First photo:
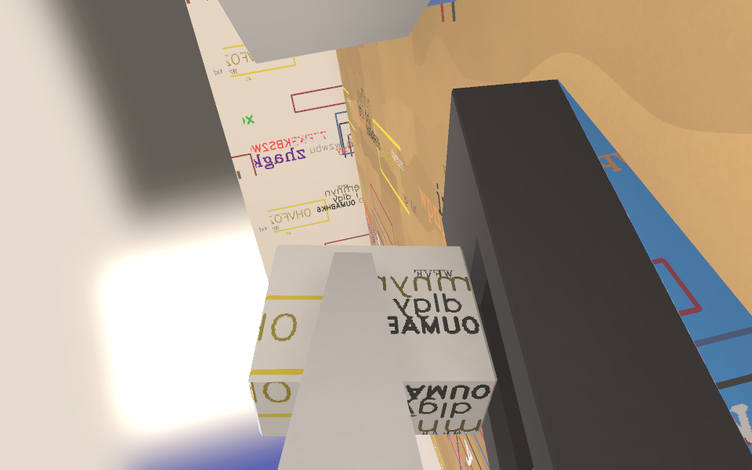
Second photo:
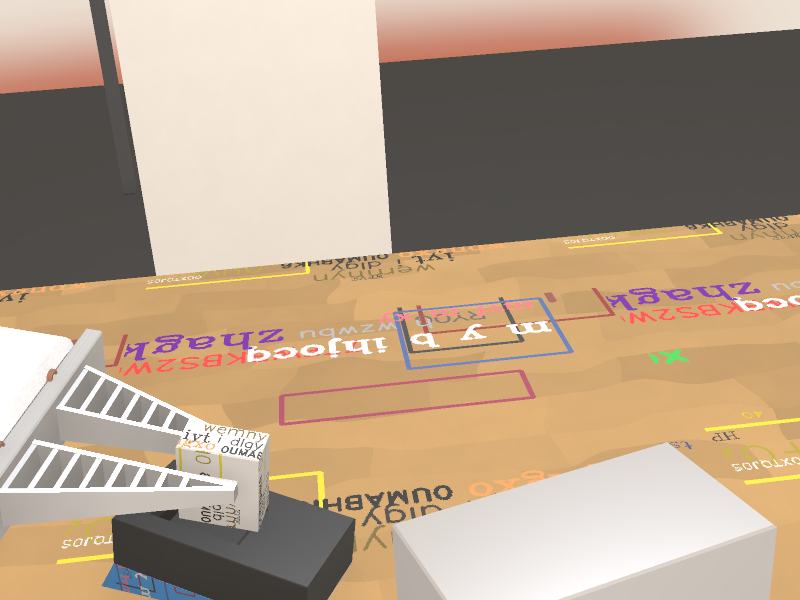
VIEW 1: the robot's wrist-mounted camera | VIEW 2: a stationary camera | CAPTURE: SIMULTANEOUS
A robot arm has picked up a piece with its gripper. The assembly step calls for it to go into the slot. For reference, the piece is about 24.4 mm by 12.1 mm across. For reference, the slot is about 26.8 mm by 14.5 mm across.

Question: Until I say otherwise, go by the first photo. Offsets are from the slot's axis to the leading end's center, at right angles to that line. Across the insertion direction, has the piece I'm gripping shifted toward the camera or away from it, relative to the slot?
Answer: It has shifted away from the camera.
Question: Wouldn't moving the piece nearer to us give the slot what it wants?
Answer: Yes
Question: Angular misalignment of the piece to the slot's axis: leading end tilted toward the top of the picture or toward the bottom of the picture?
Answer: Down
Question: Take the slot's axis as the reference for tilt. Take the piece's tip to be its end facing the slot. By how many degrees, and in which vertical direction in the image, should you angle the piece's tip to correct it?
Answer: 4.5° up
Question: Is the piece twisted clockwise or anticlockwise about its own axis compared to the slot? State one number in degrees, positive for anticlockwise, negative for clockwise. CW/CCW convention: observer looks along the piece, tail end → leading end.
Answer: 13.1
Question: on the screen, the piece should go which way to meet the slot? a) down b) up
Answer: a
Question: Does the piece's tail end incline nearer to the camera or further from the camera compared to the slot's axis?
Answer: Nearer
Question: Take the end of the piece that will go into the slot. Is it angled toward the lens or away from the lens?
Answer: Away from the lens
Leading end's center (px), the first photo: [470, 332]
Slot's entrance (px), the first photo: [491, 364]
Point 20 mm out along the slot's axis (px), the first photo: [347, 376]
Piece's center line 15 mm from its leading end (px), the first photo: [367, 332]
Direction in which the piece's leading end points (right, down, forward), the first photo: [1.00, 0.01, 0.05]
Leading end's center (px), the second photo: [224, 511]
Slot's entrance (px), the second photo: [209, 511]
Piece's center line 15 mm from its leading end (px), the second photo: [223, 475]
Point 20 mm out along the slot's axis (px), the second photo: [209, 458]
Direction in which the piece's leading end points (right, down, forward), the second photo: [-0.08, 0.83, 0.55]
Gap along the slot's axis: 0.002 m
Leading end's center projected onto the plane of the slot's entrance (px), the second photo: [224, 516]
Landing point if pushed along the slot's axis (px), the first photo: [483, 331]
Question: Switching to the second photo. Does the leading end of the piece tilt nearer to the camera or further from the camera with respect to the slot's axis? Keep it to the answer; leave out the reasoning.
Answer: Further
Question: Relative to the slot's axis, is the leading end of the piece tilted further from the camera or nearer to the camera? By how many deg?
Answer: Further, 6.4°
